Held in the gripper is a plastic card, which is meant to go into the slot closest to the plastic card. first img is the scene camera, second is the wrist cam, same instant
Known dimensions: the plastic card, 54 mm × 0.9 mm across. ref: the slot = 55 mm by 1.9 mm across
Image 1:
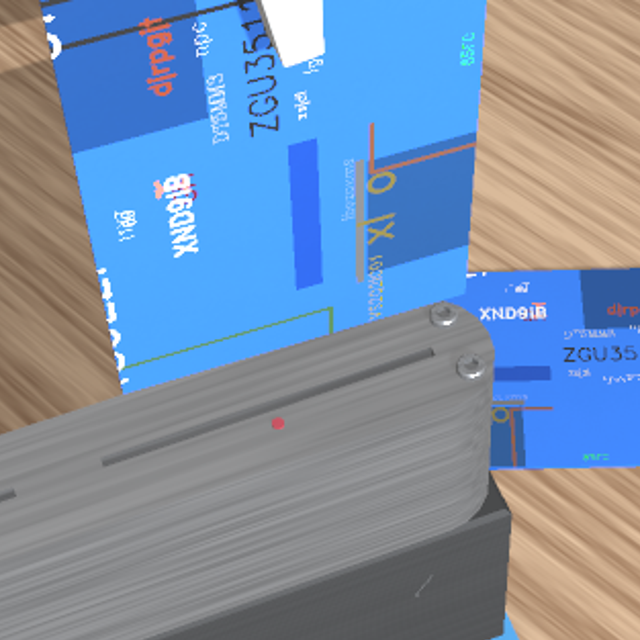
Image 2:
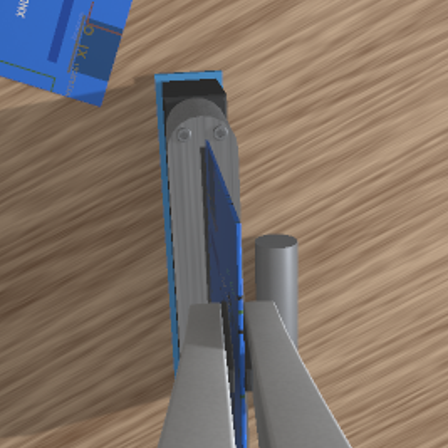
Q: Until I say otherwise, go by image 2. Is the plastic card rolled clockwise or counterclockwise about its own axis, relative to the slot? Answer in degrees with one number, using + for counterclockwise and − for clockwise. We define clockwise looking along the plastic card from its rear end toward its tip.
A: -1
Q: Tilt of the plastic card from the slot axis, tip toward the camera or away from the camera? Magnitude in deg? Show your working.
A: Tip at (209, 228)
50 mm back along its center line: (224, 291)
If it were straight, that would be at (225, 298)
The difference has a component of 7.3 px toward the camera
At about 3.98 px/mm, that's 7.3 / 3.98 = 1.8 mm
Its rear end leans asin(1.8 / 50) = 2° that way, so its tip points away from the camera
Answer: Away, 2 degrees
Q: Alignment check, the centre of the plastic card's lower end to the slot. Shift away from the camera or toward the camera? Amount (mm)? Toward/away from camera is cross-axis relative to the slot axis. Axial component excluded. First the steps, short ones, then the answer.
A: Image 2: tip at (209, 228), slot at (206, 230)
Image 1: tip at (296, 341), slot at (270, 406)
Let g be the gap along the axis, d the offset away from image 2's camera, and s the offset to the right in image 2
s ≈ 1.0 mm
In image 2 it looks -0.3 mm out along the axis: 0.33 g + 0.94 d - 0.01 s = -0.3
In image 1 it looks 9.0 mm out along the axis: 0.58 g - 0.3 d - 0.76 s = 9.0
Solving: g = 14.1 mm, d = -5.3 mm
Answer: Away, 5.3 mm
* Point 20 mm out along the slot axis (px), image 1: (258, 327)
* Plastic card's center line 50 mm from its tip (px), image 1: (281, 94)
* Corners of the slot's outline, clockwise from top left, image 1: (103, 456), (428, 347), (432, 356), (106, 466)
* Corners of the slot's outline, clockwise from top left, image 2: (199, 148), (205, 147), (213, 307), (208, 307)
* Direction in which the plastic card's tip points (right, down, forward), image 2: [-0.07, -0.22, 0.97]
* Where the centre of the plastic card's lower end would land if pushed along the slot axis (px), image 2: (206, 214)
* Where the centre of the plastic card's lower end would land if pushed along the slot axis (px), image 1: (303, 395)
